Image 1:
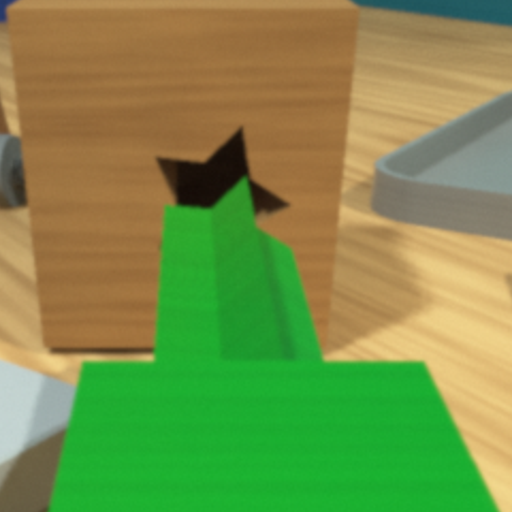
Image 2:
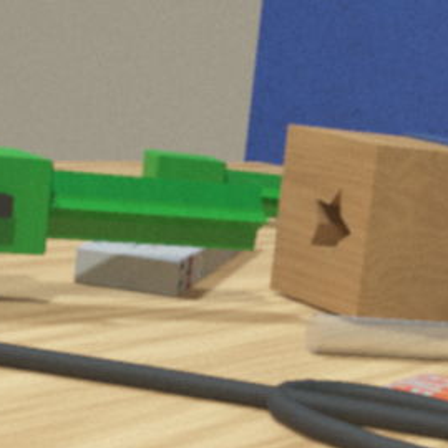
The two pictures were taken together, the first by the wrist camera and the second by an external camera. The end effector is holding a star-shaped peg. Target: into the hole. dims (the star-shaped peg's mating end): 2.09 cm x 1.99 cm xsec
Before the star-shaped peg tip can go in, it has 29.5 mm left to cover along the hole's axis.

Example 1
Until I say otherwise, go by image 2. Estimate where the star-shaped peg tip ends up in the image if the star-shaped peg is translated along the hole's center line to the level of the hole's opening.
(330, 222)
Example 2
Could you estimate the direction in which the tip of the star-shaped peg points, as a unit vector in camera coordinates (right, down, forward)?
[0.80, -0.01, 0.60]
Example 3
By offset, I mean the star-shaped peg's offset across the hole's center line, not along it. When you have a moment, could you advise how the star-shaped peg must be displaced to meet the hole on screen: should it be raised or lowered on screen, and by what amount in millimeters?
Lowered, 1.3 mm
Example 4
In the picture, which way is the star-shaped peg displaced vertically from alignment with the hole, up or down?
Up
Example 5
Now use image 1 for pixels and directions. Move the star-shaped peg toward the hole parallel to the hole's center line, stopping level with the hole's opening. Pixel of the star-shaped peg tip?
(217, 197)
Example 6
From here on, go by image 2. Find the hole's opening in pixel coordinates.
(329, 226)
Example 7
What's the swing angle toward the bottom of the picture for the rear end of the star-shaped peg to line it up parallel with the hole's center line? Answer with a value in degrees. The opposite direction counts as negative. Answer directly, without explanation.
0
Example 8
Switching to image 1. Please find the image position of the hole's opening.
(216, 205)
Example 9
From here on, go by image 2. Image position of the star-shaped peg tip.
(252, 217)
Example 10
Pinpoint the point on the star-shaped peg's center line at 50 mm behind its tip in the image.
(108, 206)
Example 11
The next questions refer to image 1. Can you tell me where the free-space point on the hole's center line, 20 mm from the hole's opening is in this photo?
(219, 238)
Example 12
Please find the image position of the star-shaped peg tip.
(221, 248)
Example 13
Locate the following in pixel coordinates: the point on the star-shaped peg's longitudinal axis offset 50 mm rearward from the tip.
(235, 386)
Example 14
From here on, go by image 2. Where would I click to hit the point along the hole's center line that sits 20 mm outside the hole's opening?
(277, 222)
